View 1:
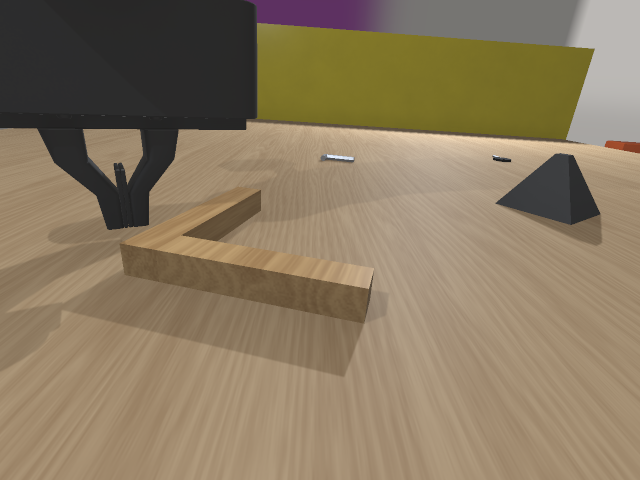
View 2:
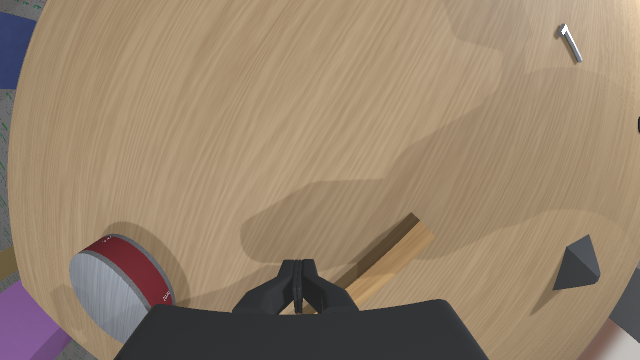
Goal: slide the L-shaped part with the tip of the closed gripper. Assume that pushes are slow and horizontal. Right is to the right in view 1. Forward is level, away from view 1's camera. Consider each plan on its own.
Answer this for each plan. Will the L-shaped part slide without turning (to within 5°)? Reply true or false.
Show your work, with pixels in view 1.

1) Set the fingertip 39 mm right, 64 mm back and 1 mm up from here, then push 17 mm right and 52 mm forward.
Center of mass: [228, 242]
Path: [149, 289] to [234, 236]
Looking along the push, its line passes 1 mm right of the center of mass.
That leaves almost no lever to turn it.
Answer: true

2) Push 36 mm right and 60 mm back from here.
Center of mass: [228, 242]
Path: [127, 222] to [146, 286]
Looking along the push, its line passes 39 mm right of the center of mass.
Pushing on the right turns it counterclockwise.
Answer: false

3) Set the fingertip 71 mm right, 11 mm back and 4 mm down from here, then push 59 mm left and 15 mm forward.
Center of mass: [228, 242]
Path: [264, 246] to [155, 228]
Looking along the push, its line passes 8 mm right of the center of mass.
Pushing on the right turns it counterclockwise.
Answer: false

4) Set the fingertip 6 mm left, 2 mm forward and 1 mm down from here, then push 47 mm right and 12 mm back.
Center of mass: [228, 242]
Path: [117, 222] to [202, 237]
Looking along the push, its line passes 1 mm left of the center of mass.
That leaves almost no lever to turn it.
Answer: true

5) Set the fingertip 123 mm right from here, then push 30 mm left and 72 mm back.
Center of mass: [228, 242]
Path: [369, 237] to [306, 315]
Looking along the push, its line passes 58 mm left of the center of mass.
Pushing on the left turns it clockwise.
Answer: false

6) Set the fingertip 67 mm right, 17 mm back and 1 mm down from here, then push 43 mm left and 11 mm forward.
Center of mass: [228, 242]
Path: [253, 245] to [169, 231]
Looking along the push, its line passes 1 mm right of the center of mass.
That leaves almost no lever to turn it.
Answer: true
